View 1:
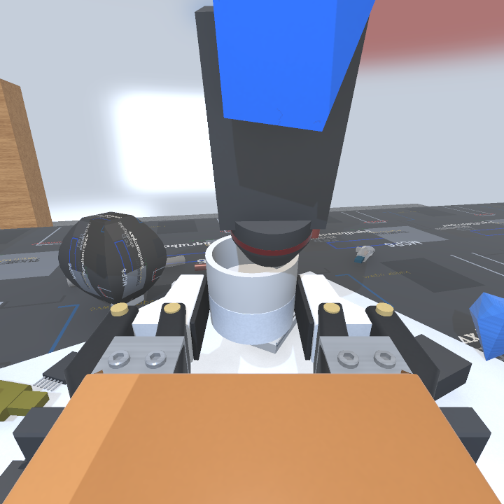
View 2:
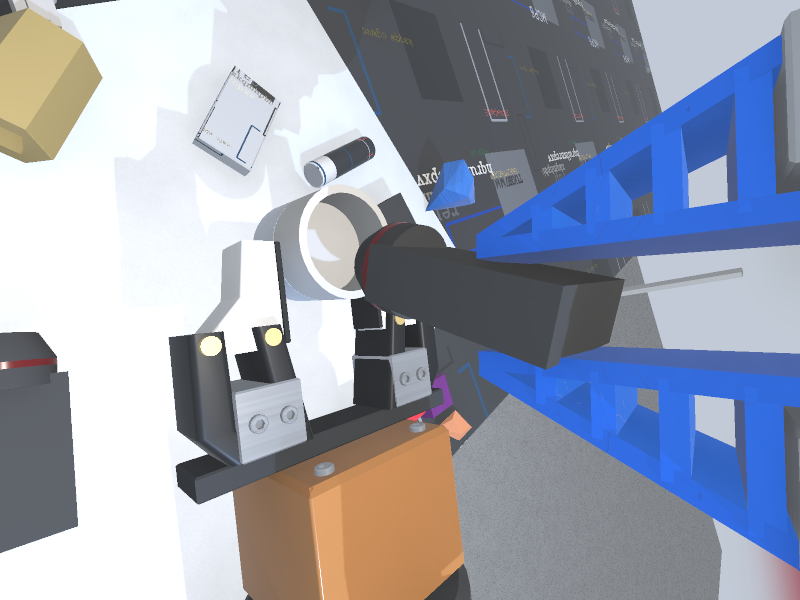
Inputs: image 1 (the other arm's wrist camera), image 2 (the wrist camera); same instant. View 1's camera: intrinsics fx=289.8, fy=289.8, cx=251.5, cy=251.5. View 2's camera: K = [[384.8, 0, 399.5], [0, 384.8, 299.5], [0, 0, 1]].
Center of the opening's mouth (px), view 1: (252, 251)
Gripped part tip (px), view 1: (270, 248)
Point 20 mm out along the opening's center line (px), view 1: (252, 195)
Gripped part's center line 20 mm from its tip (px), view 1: (272, 194)
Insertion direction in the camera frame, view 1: [0.00, 0.88, 0.47]
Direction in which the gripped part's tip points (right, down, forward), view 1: [0.01, 0.73, 0.69]
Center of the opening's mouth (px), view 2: (350, 242)
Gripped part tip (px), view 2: (377, 262)
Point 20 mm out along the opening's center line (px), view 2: (399, 231)
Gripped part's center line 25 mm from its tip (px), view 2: (444, 280)
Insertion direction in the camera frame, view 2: [-0.70, 0.02, 0.71]
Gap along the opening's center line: 4.7 mm
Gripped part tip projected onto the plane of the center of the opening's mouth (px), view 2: (367, 264)
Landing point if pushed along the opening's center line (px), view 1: (269, 260)
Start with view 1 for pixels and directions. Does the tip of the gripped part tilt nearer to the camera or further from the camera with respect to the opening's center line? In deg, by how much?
Further, 15 degrees
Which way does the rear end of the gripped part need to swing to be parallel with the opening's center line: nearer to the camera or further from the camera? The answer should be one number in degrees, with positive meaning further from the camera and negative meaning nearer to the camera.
15
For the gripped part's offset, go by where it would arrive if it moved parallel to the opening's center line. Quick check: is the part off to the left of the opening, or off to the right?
It's off to the right.
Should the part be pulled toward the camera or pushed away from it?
pushed
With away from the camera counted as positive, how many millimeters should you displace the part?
6.1 mm
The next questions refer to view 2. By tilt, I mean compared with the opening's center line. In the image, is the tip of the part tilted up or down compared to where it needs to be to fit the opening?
up
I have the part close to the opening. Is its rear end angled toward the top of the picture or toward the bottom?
Bottom
